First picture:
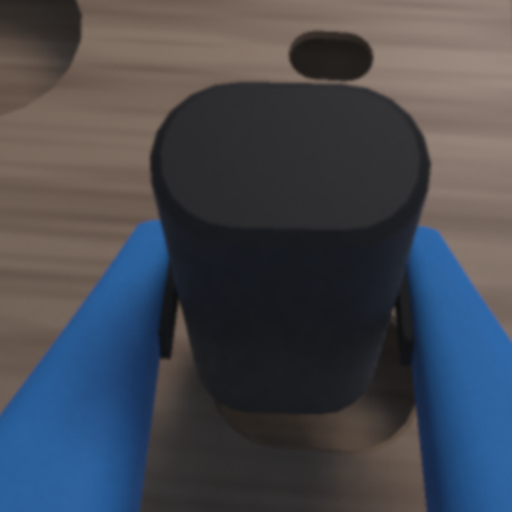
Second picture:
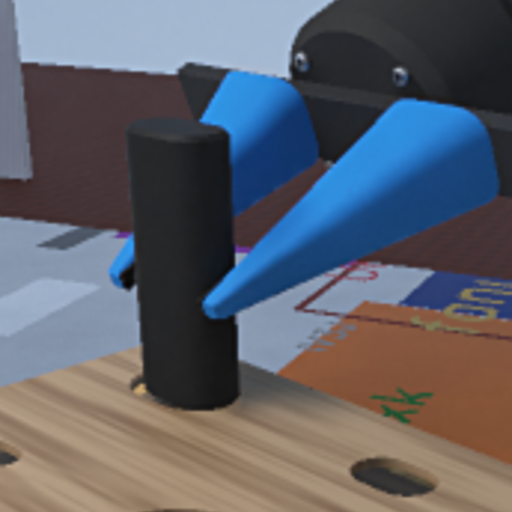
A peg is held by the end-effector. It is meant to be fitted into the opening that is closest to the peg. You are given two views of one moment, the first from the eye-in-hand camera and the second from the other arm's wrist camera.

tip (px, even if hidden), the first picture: (284, 355)
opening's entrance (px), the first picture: (315, 370)
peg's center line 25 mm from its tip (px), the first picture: (286, 299)
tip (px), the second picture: (192, 394)
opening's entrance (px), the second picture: (185, 388)
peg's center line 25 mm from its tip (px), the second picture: (186, 299)
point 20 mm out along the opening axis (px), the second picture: (181, 313)
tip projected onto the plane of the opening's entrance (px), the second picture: (192, 395)
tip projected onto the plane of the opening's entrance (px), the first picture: (284, 355)
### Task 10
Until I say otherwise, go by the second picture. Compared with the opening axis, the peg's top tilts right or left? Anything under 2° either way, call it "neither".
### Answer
neither
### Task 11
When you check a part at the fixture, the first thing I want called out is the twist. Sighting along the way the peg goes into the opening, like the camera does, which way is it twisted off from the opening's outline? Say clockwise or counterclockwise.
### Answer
counterclockwise
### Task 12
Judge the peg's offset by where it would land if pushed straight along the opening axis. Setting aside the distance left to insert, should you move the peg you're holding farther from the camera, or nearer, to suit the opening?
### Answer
Farther
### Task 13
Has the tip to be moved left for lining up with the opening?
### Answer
yes
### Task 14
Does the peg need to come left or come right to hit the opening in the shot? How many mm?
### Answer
Left, 1.5 mm
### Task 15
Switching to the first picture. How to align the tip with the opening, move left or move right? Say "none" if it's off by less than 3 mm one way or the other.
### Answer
right
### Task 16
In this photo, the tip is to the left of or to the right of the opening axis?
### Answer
left
